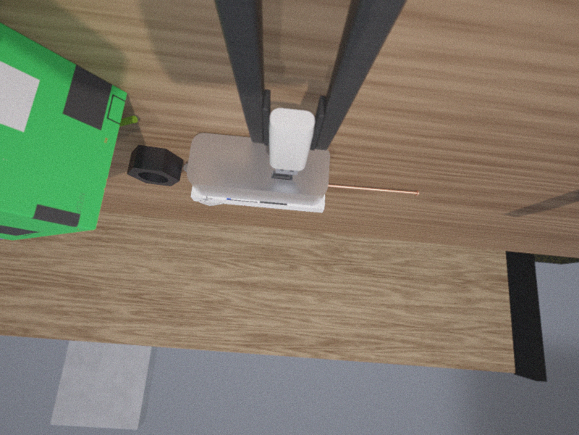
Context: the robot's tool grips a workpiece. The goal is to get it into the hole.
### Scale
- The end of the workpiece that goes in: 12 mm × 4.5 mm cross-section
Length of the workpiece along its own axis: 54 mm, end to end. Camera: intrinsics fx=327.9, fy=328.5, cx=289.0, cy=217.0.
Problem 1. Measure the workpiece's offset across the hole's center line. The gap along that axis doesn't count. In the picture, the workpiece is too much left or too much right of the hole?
Too much right

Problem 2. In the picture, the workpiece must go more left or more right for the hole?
More left
